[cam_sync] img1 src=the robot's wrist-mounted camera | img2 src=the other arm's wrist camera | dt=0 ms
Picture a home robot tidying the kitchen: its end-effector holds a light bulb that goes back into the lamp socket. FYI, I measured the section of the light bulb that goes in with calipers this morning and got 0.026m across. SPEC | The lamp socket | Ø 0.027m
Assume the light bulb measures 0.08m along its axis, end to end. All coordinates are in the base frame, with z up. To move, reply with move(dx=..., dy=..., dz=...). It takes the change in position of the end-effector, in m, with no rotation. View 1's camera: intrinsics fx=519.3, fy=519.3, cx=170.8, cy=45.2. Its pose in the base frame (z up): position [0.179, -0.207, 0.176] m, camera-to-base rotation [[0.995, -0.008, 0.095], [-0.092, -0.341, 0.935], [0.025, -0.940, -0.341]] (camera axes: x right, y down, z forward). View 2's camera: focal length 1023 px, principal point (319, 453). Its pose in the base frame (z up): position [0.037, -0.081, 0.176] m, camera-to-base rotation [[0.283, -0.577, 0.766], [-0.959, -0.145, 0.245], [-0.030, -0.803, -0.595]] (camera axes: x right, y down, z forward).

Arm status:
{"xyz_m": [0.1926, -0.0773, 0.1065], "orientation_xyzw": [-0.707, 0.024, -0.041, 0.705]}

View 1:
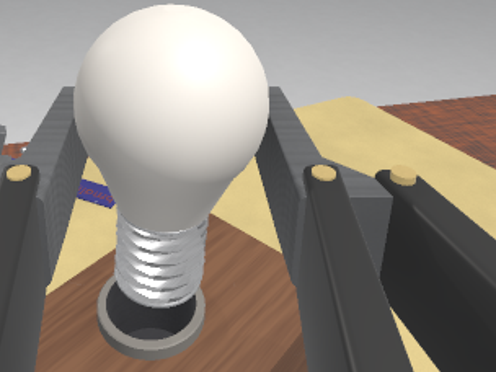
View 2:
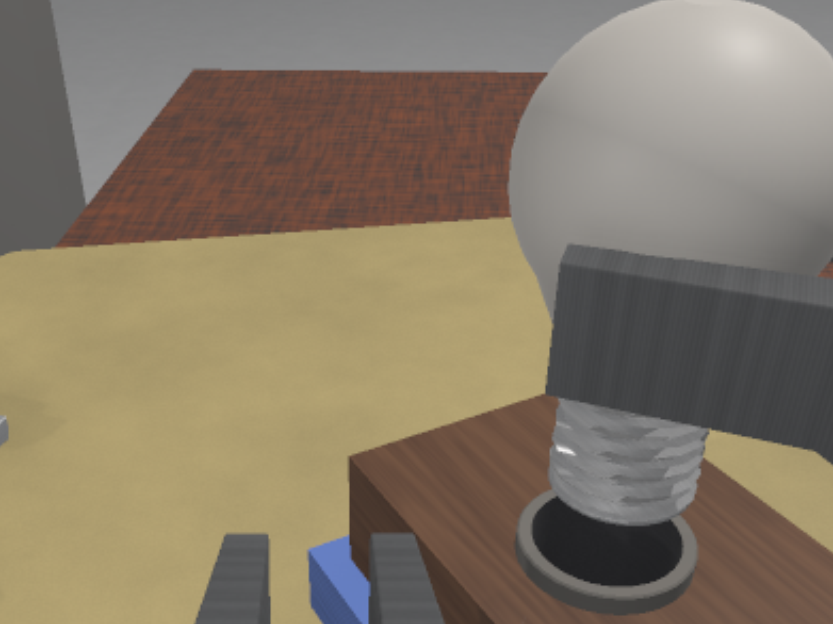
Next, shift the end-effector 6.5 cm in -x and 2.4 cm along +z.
move(dx=-0.0650, dy=0.0000, dz=0.0240)
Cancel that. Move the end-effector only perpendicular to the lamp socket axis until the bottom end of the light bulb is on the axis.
move(dx=-0.0019, dy=0.0007, dz=0.0000)
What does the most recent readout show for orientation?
[-0.707, 0.024, -0.041, 0.705]
